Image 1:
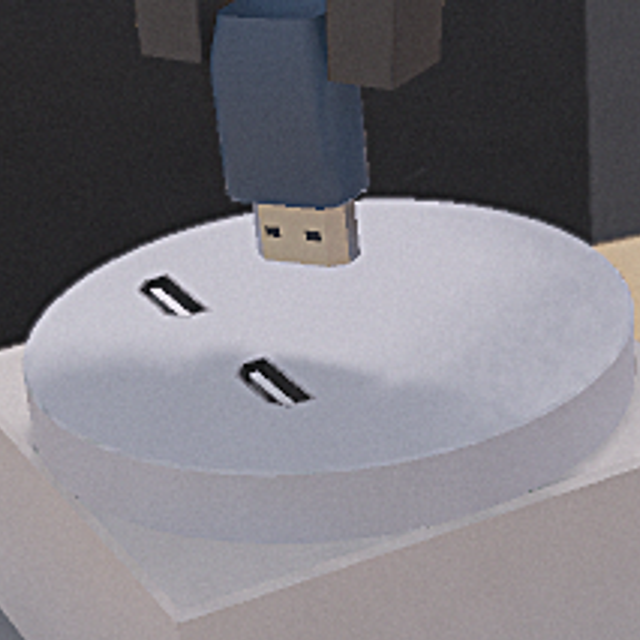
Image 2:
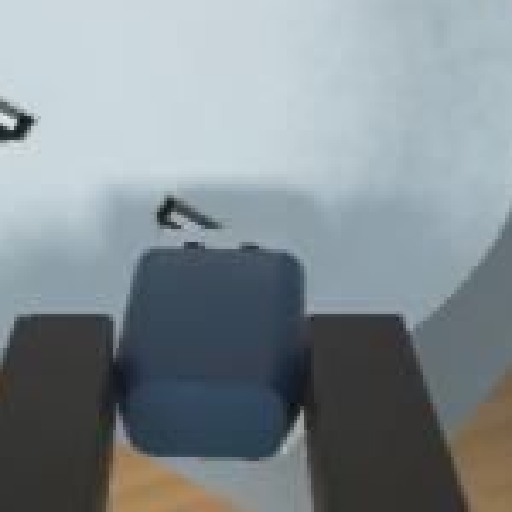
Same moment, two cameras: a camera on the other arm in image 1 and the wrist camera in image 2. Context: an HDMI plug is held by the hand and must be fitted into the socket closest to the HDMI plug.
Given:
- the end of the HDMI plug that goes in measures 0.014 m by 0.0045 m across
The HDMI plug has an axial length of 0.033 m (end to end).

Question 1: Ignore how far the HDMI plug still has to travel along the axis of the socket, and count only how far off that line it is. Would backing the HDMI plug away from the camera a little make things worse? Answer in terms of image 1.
Yes
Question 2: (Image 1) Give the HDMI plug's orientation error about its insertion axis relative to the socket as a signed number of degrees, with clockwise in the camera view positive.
-33°
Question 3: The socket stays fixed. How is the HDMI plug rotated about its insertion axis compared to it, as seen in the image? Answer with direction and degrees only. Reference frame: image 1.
counterclockwise 33 degrees
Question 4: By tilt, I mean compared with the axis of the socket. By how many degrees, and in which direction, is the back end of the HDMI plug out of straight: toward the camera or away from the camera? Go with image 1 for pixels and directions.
2°, away from the camera
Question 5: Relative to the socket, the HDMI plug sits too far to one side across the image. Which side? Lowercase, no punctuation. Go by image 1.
right
